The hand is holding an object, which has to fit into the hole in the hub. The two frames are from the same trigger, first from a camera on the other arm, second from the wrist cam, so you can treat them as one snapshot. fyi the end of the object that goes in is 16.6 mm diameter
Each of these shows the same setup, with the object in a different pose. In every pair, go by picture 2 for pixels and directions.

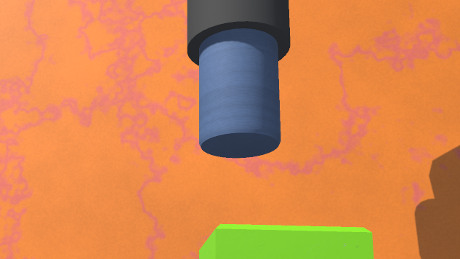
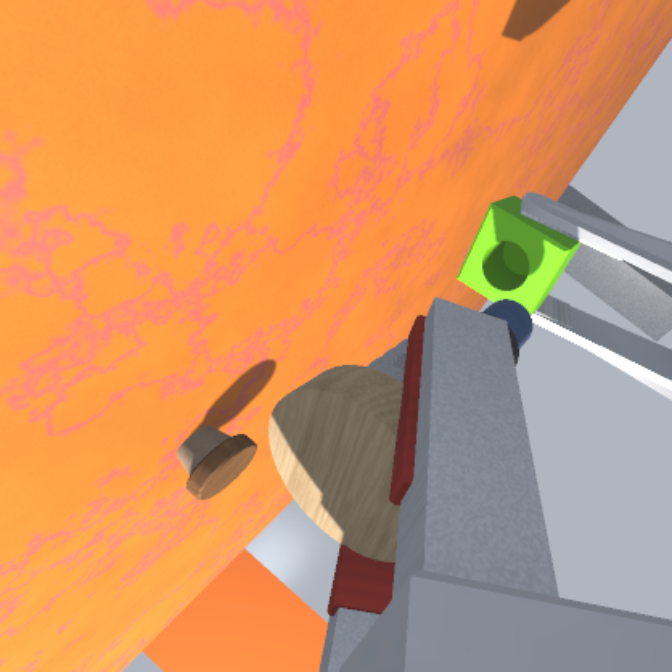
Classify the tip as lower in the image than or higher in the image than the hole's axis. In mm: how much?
lower, 14 mm

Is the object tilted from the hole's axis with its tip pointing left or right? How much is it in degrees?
right, 1°
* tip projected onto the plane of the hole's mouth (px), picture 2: [524, 307]

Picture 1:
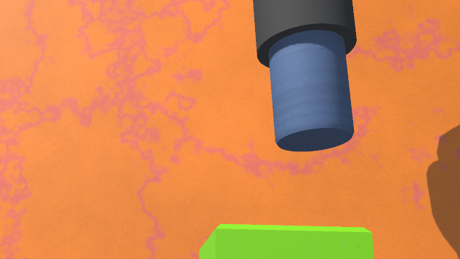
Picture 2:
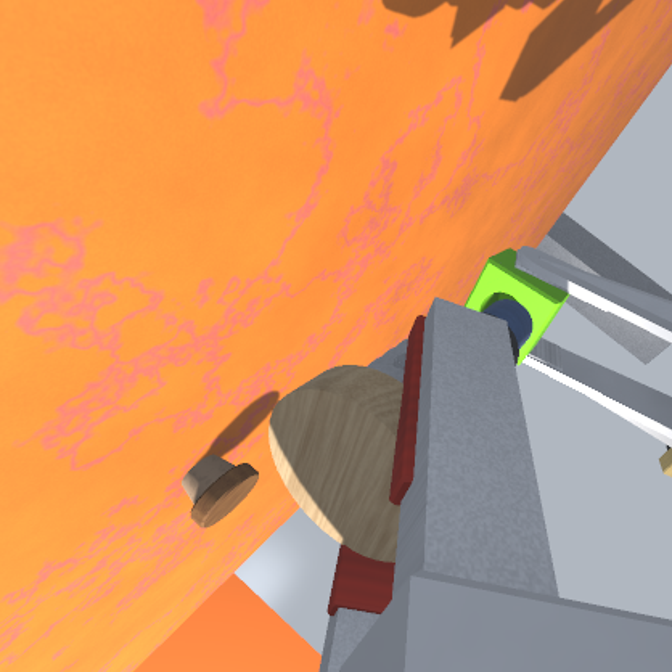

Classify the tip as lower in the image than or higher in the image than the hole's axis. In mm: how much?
higher, 5 mm

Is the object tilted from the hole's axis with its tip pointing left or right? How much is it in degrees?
right, 1°
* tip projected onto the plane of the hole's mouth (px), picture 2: [527, 306]

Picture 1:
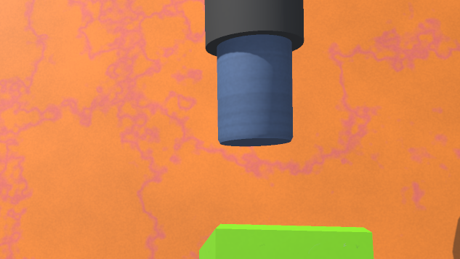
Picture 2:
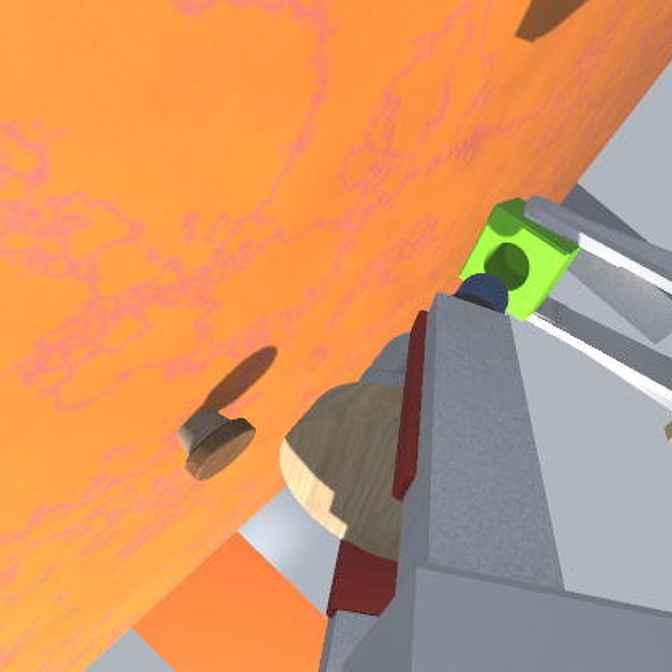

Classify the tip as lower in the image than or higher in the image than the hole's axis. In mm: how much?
lower, 5 mm

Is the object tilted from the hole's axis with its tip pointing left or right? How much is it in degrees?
left, 10°
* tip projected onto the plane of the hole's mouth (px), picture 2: [507, 279]

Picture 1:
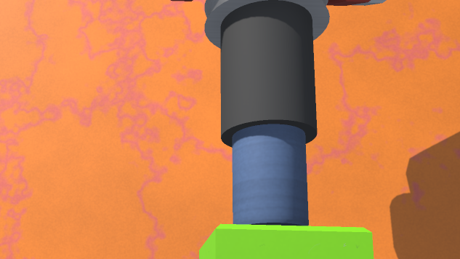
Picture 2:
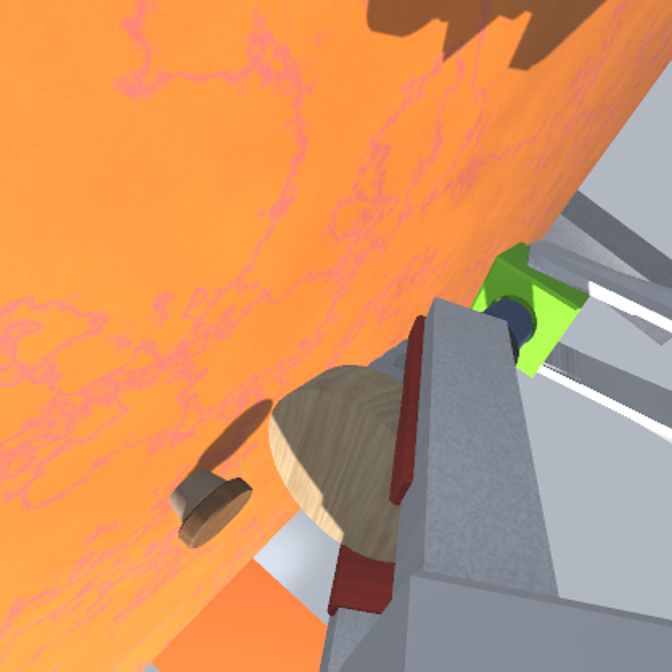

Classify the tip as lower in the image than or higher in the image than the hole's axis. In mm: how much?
0 mm

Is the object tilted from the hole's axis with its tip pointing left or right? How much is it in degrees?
0°
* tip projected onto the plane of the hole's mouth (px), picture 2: [510, 321]
